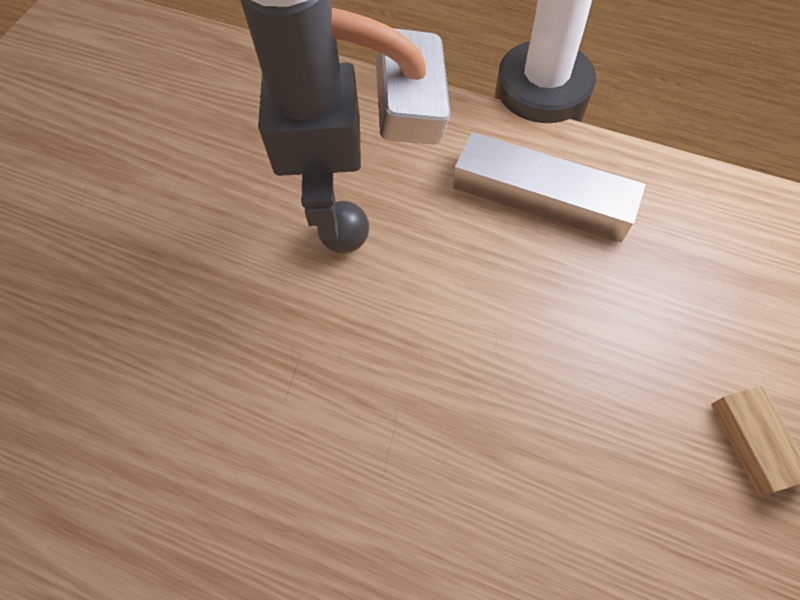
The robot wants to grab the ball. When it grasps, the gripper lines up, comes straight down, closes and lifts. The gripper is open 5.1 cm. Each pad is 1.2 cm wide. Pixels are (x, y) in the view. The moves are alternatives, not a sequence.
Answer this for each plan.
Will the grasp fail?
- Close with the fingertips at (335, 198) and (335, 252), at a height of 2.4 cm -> No
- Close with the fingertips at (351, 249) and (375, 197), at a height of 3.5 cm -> Yes
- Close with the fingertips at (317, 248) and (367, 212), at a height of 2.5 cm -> No
